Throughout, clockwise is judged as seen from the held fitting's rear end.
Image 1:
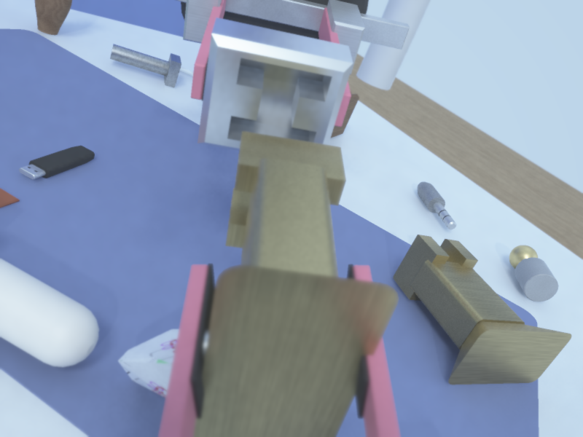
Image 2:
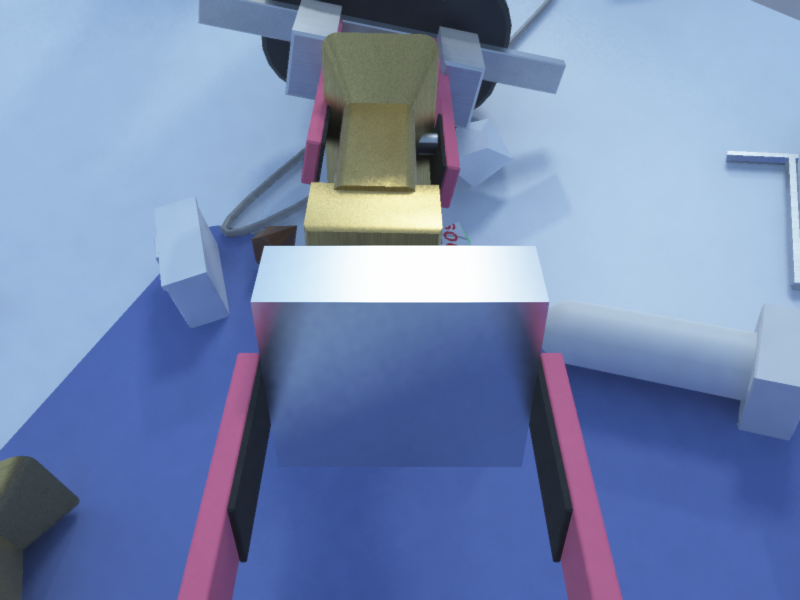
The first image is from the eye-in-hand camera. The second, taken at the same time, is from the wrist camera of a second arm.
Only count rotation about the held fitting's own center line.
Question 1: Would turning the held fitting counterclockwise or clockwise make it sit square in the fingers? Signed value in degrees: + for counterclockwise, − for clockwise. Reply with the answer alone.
10

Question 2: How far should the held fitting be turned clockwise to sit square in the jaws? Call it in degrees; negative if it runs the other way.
-10
